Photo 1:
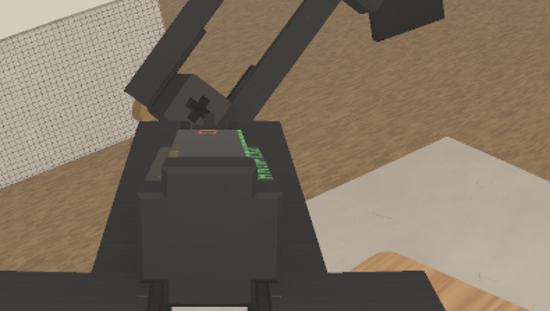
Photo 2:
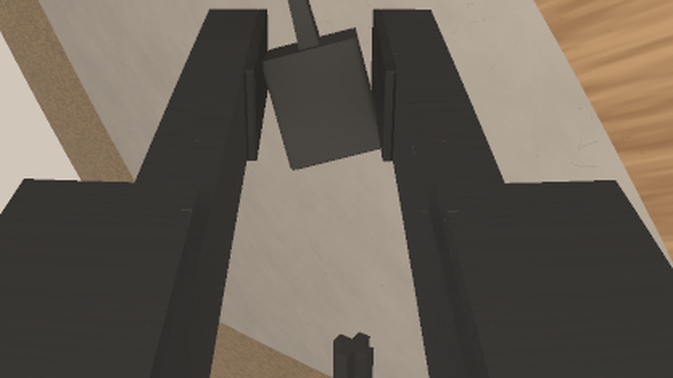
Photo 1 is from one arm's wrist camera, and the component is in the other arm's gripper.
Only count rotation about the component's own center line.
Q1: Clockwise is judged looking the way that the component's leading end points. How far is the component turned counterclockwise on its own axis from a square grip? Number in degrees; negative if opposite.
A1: -2
